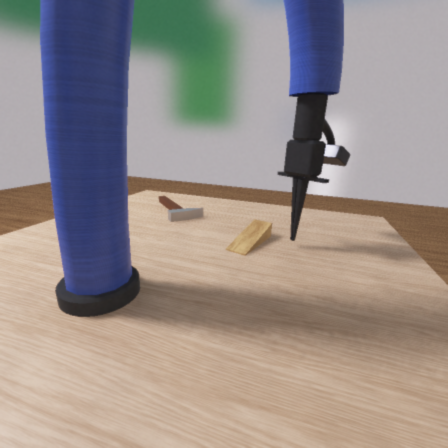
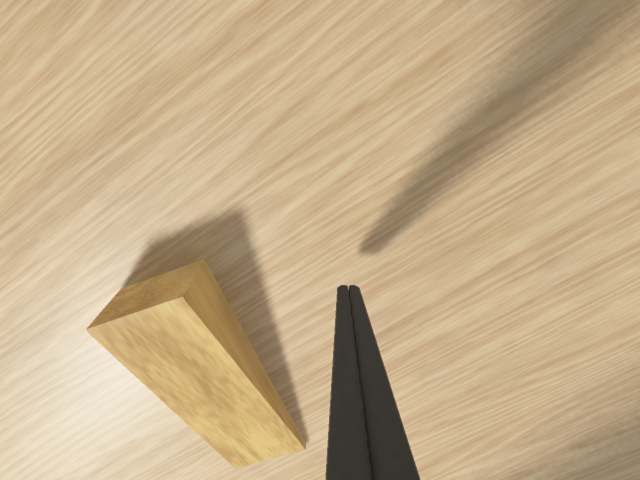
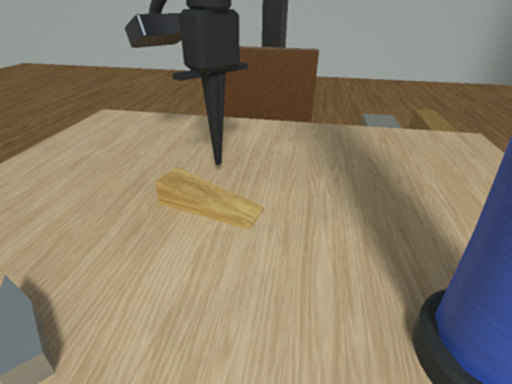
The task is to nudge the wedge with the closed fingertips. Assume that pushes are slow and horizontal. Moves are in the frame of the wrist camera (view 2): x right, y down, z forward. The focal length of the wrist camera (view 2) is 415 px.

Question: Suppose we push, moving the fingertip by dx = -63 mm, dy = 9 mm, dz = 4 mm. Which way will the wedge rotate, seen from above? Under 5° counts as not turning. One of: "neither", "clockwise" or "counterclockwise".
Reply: counterclockwise

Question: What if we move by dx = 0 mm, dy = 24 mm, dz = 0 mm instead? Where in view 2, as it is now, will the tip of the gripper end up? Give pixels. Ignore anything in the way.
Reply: (348, 353)
